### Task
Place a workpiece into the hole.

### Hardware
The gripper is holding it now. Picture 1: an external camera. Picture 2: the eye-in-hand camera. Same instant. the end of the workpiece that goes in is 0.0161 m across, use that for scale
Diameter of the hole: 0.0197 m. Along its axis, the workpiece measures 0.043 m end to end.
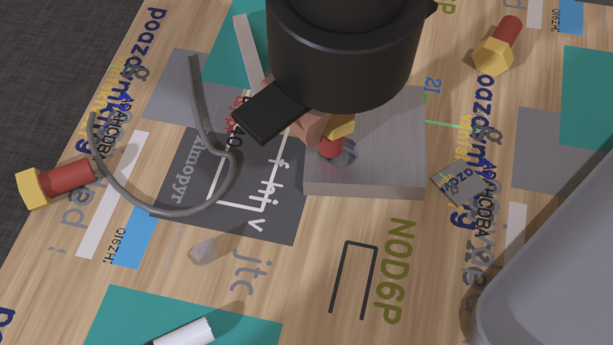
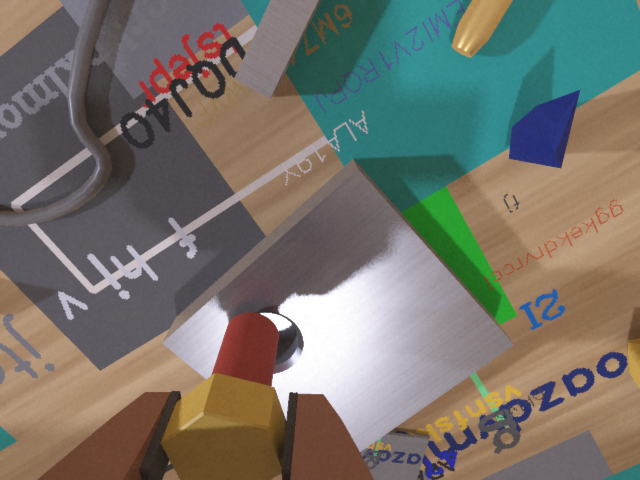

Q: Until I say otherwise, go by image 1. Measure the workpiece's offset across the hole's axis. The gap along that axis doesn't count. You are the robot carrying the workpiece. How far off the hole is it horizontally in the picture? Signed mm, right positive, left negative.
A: -6.6 mm

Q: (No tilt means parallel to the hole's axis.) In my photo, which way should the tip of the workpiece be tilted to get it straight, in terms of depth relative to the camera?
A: Toward the camera

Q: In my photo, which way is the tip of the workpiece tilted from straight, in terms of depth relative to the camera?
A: Away from the camera

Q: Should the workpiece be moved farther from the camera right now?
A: No

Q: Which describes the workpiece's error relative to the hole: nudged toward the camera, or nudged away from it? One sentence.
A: It's nudged away from the camera.

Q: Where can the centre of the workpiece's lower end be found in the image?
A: (330, 147)

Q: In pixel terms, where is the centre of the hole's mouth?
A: (340, 151)

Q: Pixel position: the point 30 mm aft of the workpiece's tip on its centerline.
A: (333, 122)

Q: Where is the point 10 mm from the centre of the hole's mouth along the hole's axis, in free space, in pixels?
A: (341, 142)

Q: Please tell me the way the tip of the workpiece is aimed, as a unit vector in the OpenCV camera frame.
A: [-0.02, 0.47, 0.88]

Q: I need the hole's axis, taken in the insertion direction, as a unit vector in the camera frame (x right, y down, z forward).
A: [0.03, 0.54, 0.84]

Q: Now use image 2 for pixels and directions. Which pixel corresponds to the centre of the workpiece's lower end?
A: (252, 334)

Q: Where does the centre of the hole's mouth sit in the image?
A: (266, 343)

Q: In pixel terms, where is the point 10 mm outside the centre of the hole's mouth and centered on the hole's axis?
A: (263, 362)

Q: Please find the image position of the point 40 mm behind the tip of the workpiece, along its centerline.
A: (226, 446)

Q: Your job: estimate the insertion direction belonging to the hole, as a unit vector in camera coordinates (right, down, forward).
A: [-0.02, -0.35, 0.94]

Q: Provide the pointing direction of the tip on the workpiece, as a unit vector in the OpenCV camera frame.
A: [0.01, -0.44, 0.90]

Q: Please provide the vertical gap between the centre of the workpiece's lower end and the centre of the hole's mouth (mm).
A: 3.2 mm

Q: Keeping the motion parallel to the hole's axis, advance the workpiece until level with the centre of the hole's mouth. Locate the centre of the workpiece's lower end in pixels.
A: (253, 328)

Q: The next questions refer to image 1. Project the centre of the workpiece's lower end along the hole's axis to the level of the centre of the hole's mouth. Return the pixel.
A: (330, 150)

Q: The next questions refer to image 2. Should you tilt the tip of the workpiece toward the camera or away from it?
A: away

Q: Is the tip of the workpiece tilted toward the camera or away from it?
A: toward
